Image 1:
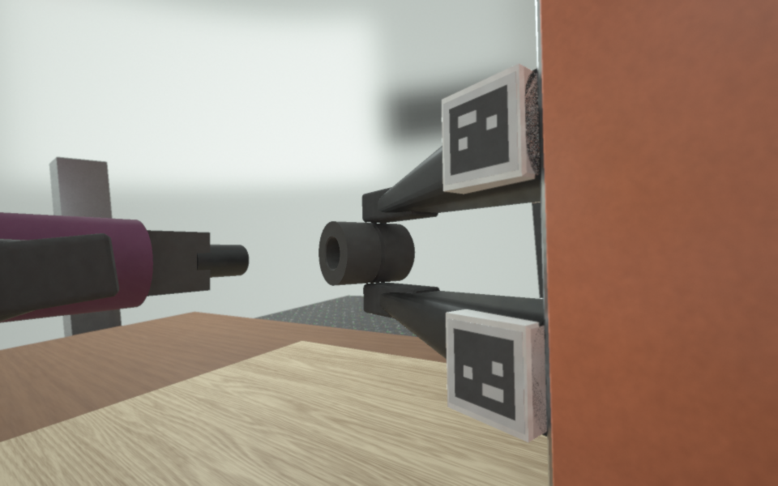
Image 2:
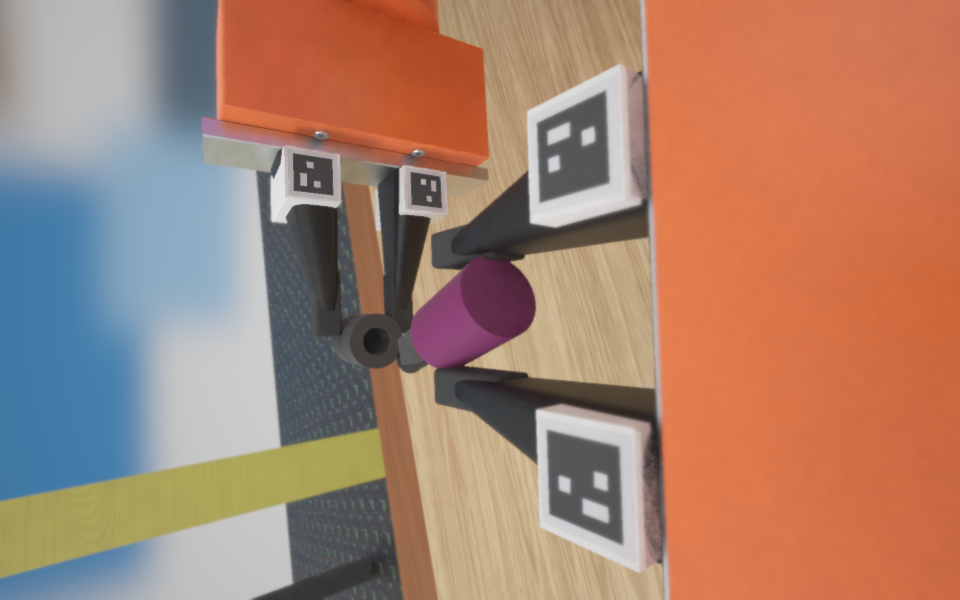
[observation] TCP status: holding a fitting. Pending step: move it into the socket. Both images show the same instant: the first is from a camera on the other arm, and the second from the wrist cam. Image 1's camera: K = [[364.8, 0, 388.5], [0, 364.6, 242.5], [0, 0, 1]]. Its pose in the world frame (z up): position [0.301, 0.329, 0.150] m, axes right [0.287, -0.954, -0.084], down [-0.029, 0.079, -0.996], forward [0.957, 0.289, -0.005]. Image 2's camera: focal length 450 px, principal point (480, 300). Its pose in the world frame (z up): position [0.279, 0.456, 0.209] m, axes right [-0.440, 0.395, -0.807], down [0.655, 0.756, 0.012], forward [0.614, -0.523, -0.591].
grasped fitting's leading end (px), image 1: (240, 260)
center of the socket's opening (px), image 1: (331, 253)
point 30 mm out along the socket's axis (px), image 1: (216, 255)
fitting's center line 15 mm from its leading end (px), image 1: (179, 261)
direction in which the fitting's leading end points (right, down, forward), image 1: [0.59, 0.01, 0.81]
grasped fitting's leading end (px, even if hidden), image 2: (409, 360)
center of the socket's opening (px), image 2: (377, 341)
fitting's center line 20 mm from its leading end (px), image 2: (438, 339)
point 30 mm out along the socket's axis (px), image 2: (413, 344)
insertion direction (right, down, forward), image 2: [-0.53, 0.05, 0.85]
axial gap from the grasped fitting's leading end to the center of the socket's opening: 23.5 mm
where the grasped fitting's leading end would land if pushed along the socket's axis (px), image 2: (381, 355)
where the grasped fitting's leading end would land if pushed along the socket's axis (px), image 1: (324, 258)
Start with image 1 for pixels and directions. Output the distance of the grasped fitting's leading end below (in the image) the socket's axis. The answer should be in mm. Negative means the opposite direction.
1.3
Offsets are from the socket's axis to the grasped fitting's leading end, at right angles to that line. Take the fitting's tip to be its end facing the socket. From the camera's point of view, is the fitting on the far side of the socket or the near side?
The far side
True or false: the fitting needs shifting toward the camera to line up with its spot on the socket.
True
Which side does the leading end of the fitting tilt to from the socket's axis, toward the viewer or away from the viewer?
away
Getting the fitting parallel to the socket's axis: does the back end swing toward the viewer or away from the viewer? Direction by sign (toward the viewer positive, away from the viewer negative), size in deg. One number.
-19
